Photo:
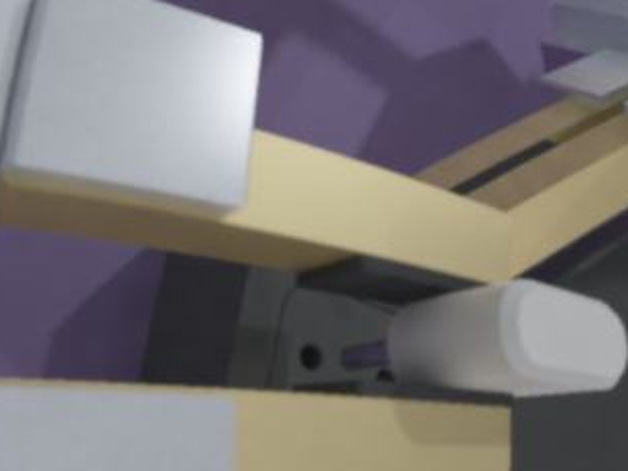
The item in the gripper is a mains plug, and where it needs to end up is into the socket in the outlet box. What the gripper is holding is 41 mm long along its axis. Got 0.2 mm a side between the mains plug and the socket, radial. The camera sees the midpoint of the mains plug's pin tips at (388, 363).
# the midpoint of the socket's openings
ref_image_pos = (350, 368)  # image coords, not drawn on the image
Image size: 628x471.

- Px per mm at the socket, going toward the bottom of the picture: 5.1
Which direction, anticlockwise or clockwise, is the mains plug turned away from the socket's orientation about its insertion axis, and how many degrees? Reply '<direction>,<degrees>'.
anticlockwise,10
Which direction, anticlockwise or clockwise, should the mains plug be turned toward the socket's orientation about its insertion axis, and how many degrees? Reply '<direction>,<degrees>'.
clockwise,10
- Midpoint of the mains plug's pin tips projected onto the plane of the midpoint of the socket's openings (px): (346, 368)
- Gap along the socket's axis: 12.5 mm
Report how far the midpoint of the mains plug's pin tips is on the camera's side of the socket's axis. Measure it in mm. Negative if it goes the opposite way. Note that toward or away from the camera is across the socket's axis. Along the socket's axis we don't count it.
+0.9
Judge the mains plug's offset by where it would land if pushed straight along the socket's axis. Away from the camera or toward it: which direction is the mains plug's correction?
Away from the camera.
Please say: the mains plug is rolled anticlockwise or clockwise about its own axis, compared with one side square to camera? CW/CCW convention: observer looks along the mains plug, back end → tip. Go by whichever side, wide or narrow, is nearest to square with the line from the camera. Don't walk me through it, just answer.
Clockwise
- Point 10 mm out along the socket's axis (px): (383, 365)
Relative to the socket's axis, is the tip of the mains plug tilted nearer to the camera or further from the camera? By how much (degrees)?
1 deg nearer
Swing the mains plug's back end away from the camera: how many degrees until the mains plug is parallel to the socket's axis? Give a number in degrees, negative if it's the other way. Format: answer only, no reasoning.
-1
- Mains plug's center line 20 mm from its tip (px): (470, 351)
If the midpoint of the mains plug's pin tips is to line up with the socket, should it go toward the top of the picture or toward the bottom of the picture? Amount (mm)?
0.2 mm down
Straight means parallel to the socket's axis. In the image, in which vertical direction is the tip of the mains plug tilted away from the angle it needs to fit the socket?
Down
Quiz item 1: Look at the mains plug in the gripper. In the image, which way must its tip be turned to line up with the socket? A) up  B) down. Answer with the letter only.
A
